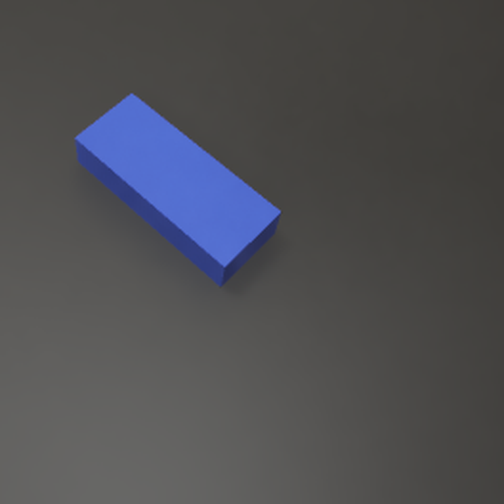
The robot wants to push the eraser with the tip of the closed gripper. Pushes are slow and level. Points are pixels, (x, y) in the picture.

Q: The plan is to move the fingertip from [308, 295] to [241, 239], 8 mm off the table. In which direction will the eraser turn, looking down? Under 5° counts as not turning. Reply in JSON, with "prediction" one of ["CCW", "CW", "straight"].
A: {"prediction": "straight"}
